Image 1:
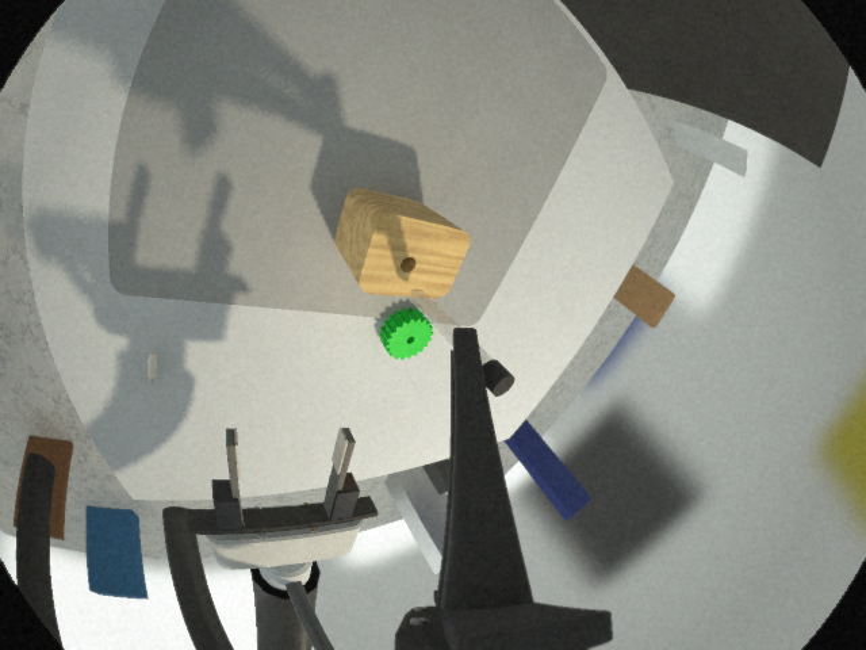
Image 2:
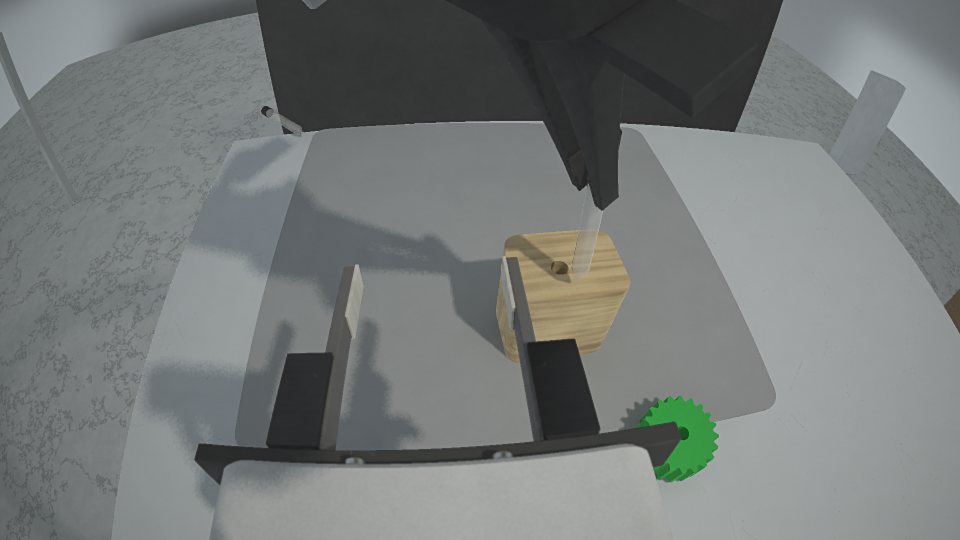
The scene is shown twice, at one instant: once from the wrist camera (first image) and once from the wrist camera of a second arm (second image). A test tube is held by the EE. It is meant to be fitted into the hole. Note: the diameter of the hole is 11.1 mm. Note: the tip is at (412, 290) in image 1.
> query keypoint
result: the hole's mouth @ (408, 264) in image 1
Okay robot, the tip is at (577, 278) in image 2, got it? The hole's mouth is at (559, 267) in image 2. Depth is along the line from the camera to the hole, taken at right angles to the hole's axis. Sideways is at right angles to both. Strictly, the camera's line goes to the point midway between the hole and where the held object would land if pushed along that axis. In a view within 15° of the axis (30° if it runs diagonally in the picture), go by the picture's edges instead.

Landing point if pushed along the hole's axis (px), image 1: (407, 285)
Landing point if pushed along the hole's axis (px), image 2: (575, 286)
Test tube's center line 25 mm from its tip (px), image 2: (585, 246)
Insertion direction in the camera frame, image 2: [-0.05, 0.65, 0.76]
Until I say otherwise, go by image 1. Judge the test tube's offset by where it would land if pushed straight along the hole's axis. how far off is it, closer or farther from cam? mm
farther, 13.0 mm
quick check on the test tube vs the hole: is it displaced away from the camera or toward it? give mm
away from the camera, 13.0 mm
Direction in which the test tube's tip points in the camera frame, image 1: [-0.48, -0.52, 0.70]
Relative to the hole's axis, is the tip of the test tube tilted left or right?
Left
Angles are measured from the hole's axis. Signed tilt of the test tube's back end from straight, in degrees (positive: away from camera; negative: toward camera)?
-4°
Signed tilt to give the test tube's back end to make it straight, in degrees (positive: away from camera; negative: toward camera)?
+4°
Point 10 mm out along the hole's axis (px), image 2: (562, 256)
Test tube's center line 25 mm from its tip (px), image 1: (430, 309)
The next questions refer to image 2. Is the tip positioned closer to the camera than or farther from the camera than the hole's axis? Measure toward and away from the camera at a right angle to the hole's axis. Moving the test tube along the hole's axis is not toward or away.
Closer
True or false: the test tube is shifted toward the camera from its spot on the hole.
True
